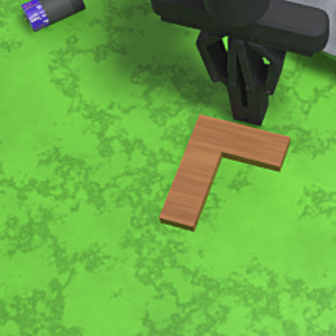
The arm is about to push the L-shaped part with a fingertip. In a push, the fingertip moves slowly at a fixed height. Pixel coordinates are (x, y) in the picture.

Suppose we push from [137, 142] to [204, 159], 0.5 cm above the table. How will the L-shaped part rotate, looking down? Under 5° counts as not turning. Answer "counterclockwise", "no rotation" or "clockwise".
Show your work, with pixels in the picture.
In the picture, it goes mostly right.
The center of mass is at [216, 163].
The push's line passes through the center of mass.
Pushing right, through the center of mass, slides it with almost no turn.
Answer: no rotation
